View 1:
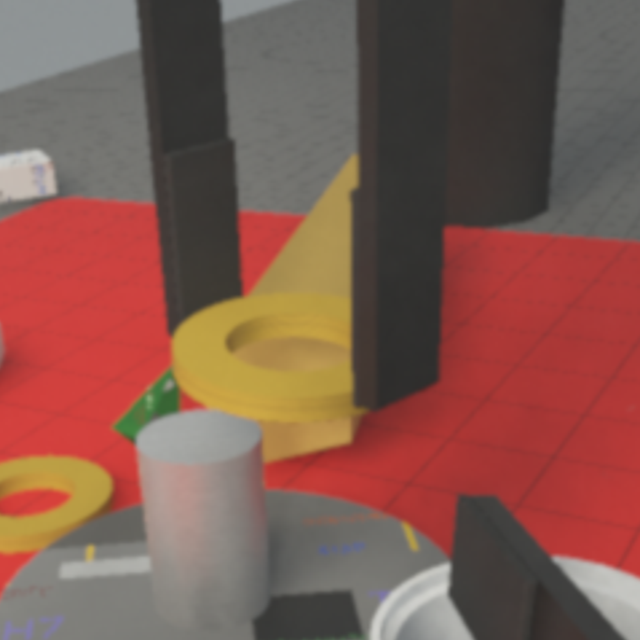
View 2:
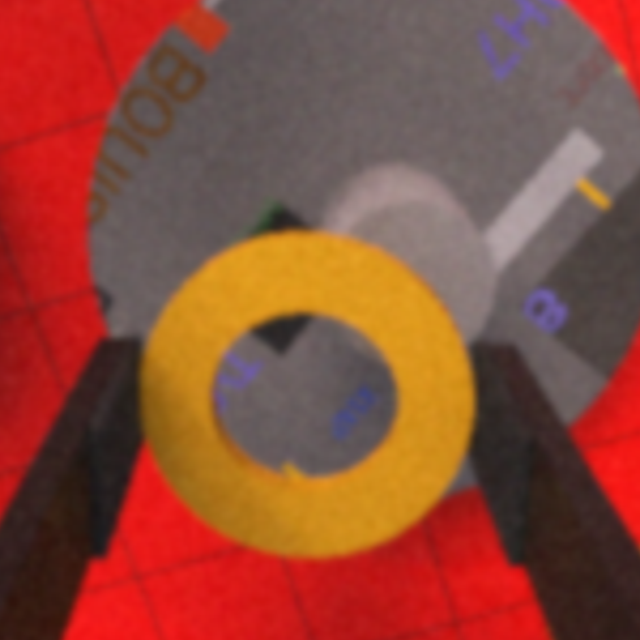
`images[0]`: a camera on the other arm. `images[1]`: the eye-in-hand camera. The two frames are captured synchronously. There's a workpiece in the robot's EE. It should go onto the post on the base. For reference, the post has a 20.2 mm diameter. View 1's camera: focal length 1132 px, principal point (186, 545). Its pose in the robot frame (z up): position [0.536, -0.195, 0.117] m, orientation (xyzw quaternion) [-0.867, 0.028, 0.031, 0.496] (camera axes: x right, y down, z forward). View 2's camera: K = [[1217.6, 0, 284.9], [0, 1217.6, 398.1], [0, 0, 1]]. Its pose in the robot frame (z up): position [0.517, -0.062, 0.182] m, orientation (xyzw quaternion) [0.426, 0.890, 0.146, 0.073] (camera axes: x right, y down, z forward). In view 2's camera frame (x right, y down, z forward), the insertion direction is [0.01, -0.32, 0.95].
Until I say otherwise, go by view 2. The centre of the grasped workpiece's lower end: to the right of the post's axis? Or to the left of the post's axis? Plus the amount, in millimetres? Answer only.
left, 14.2 mm
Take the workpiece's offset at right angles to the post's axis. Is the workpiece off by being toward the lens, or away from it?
Away from the lens, 6.7 mm.
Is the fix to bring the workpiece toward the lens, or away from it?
Toward the lens, 6.7 mm.
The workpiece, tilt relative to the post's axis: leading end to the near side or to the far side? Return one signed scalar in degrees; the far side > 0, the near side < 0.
+2
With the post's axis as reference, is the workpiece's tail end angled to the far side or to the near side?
near side
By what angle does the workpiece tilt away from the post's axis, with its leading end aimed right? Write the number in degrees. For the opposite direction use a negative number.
+5
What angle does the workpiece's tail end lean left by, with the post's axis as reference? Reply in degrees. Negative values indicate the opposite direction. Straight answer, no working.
+5
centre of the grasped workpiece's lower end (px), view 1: (293, 365)
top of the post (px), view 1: (198, 436)
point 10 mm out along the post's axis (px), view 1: (194, 377)
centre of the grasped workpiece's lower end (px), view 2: (307, 393)
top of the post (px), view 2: (411, 285)
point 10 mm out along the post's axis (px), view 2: (419, 306)
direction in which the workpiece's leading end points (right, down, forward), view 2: [0.09, -0.31, 0.95]
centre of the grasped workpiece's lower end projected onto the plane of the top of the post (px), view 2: (306, 361)
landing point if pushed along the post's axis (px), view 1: (296, 438)
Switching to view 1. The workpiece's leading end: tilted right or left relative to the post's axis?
left
